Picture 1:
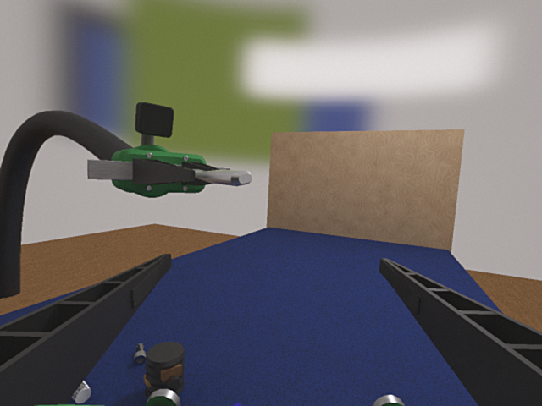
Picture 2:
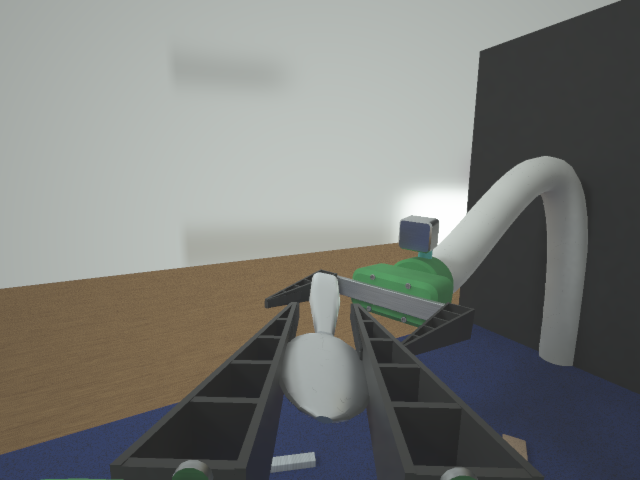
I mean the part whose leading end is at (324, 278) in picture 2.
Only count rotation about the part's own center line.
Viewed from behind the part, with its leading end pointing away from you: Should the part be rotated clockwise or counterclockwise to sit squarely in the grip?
counterclockwise
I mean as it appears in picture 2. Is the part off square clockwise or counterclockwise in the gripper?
clockwise
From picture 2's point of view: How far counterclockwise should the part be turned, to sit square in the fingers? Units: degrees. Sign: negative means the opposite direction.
11
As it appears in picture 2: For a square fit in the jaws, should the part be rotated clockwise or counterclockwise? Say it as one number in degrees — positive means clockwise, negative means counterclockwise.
-11
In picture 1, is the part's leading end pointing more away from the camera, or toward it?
toward
